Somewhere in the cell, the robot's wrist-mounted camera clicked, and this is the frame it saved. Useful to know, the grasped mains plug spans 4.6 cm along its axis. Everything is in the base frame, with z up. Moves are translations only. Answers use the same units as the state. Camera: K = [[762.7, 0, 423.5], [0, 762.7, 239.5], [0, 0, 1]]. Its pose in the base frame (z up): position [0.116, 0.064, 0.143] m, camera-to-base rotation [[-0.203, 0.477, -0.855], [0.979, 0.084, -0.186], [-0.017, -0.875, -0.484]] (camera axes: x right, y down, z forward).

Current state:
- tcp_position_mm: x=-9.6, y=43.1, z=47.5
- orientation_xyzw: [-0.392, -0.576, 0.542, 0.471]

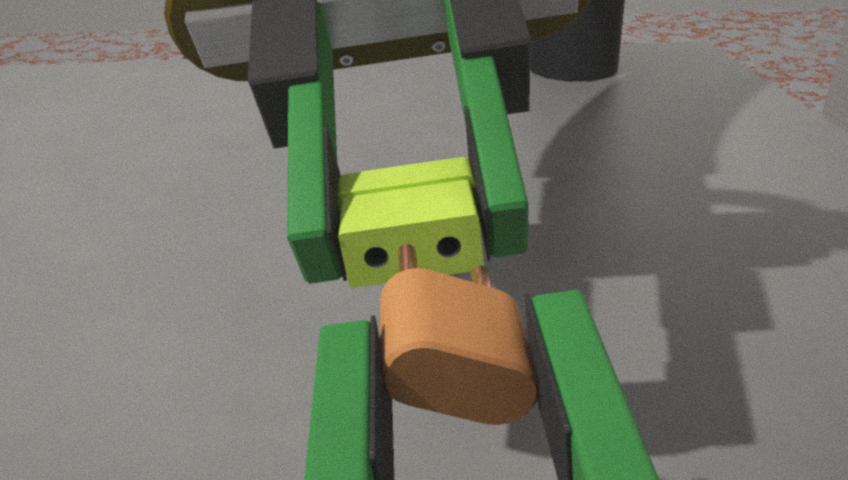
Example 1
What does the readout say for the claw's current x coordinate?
-9.6 mm
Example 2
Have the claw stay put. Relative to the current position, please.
x=0.0, y=0.0, z=0.0
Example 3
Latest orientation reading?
[-0.392, -0.576, 0.542, 0.471]
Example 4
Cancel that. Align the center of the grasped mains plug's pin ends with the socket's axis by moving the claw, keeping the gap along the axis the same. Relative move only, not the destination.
x=1.7, y=-7.0, z=-3.9
